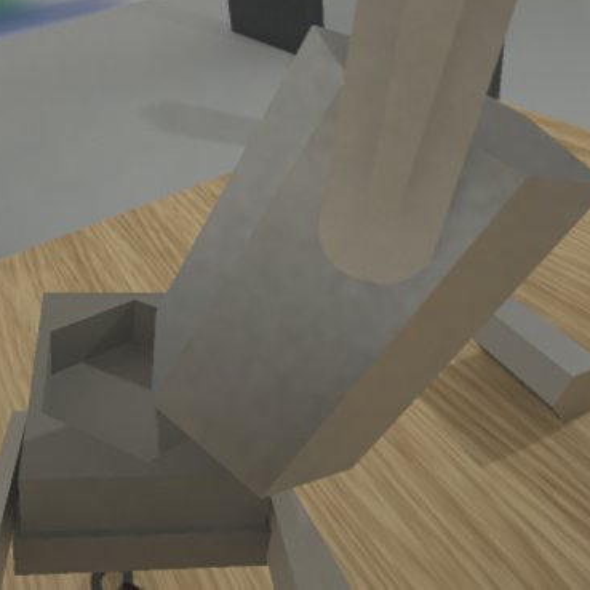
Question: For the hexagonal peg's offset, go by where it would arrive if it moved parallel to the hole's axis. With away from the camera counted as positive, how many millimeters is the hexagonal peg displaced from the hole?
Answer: -17 mm

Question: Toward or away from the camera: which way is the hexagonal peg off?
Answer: Toward the camera

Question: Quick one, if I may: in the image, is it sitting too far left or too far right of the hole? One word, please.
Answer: right

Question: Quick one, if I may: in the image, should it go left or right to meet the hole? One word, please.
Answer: left

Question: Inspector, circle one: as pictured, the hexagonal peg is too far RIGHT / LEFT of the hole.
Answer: Right

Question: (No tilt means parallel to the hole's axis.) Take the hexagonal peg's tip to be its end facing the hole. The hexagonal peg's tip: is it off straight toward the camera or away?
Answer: Away, by 2°.

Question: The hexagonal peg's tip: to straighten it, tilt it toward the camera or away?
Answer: Toward, by 2°.

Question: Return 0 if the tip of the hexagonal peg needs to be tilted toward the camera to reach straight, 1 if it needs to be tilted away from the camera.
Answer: 0

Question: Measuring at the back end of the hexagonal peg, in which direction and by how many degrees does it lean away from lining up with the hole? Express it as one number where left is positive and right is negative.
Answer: -19°

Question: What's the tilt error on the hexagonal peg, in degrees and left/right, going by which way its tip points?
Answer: 19° left

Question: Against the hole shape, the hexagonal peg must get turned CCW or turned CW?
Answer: CCW

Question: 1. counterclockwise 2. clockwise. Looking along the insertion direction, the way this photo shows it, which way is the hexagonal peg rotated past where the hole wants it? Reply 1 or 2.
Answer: 2

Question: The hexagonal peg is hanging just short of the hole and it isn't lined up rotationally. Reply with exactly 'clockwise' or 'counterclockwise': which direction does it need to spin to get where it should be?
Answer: counterclockwise
